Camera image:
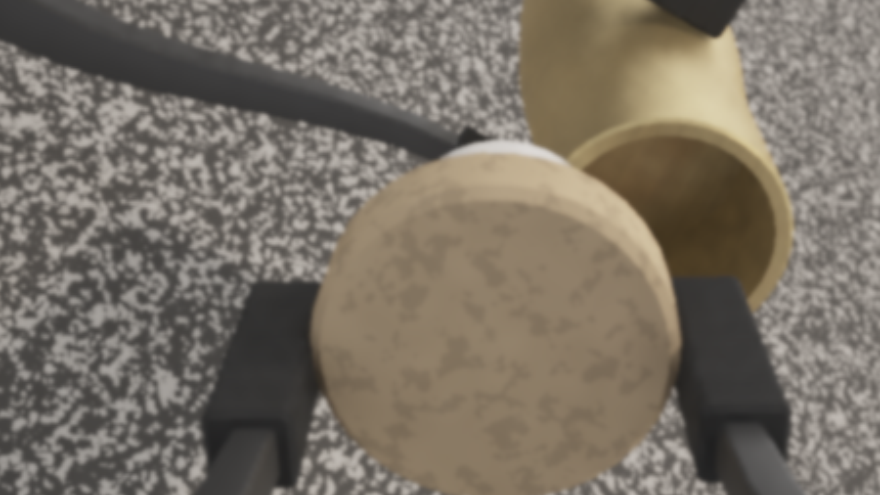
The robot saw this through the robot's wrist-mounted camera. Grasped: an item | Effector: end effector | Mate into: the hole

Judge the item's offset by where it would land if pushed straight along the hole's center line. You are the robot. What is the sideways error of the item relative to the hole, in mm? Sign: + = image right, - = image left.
-17.1 mm

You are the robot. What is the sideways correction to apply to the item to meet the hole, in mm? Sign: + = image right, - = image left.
+17.1 mm

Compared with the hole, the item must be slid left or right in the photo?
Right

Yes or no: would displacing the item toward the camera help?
No
